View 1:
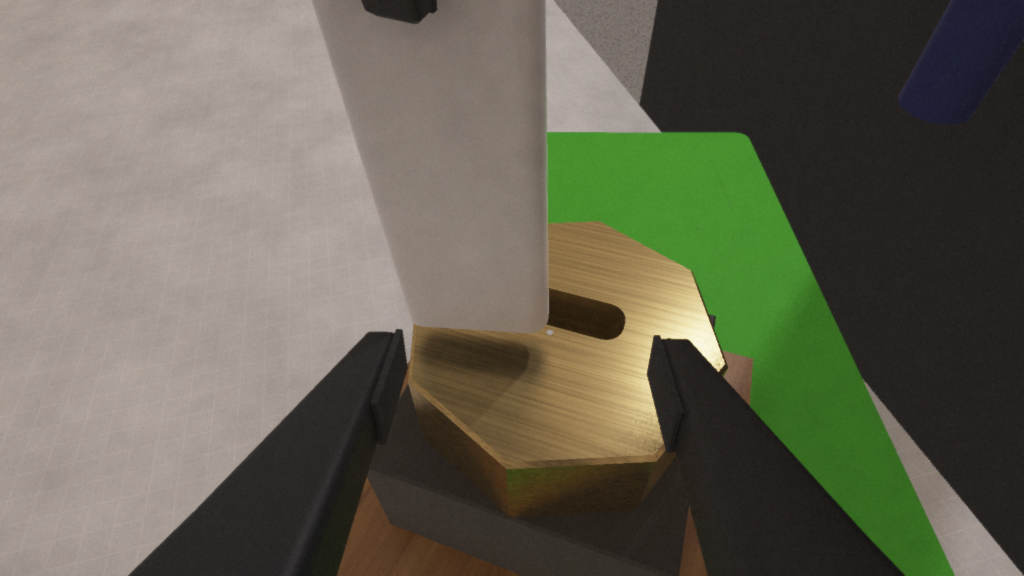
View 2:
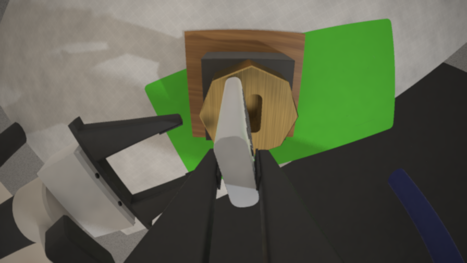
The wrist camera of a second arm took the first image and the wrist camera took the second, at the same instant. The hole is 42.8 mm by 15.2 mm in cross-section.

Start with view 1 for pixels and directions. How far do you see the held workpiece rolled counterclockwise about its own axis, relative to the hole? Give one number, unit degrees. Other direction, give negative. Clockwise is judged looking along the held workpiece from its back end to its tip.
12.7
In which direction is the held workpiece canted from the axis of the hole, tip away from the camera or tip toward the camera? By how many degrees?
0.2° toward
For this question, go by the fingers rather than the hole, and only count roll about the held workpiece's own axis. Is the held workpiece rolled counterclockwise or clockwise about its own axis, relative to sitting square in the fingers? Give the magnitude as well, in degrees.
12.8° counterclockwise
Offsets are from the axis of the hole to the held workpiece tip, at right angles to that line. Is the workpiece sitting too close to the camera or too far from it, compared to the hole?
Too close
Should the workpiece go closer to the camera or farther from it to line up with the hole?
Farther
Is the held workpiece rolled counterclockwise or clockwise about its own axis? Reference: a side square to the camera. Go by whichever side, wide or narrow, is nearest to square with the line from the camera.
Clockwise
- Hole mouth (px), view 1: (559, 308)
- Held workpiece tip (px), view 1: (478, 311)
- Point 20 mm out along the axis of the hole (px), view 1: (562, 265)
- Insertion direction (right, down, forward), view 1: [0.01, 0.67, 0.74]
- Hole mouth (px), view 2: (254, 114)
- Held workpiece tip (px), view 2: (236, 99)
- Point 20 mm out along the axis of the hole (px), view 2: (256, 123)
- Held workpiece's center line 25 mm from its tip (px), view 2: (237, 109)
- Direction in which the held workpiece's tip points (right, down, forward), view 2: [0.01, -0.46, 0.89]
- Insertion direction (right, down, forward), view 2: [0.00, -0.50, 0.87]
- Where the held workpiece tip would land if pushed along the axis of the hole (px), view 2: (236, 95)
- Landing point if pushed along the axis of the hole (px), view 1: (480, 333)
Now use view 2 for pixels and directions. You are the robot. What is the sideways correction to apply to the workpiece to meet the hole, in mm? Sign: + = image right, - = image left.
+14 mm
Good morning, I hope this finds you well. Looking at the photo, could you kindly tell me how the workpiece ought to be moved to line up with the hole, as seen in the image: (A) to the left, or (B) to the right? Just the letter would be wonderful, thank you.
B
